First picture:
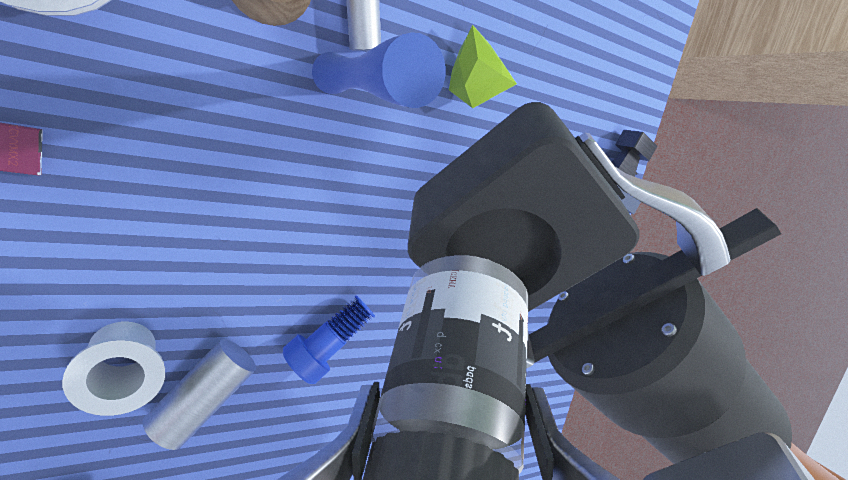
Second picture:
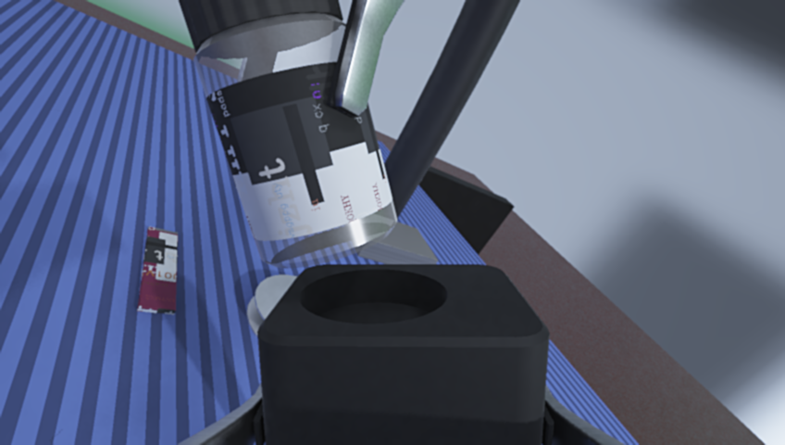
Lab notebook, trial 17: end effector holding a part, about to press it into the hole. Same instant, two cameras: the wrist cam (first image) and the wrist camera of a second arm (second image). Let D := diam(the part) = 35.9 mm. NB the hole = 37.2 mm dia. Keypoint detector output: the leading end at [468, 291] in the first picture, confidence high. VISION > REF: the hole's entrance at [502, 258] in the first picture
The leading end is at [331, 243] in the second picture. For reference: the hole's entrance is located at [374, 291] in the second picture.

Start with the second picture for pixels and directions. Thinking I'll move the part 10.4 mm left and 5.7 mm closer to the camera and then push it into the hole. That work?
No. That move goes the wrong way. Swing the part's tail end 14° right, pivoting on its leading end. Move the part 10.4 mm right and 5.7 mm closer to the camera. Then push it straight in.
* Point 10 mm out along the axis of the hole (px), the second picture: [373, 253]
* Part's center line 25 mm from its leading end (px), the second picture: [304, 148]
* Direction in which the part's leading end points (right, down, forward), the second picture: [0.24, 0.94, 0.23]
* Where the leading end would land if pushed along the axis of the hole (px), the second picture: [333, 285]
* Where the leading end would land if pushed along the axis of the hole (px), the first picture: [467, 268]
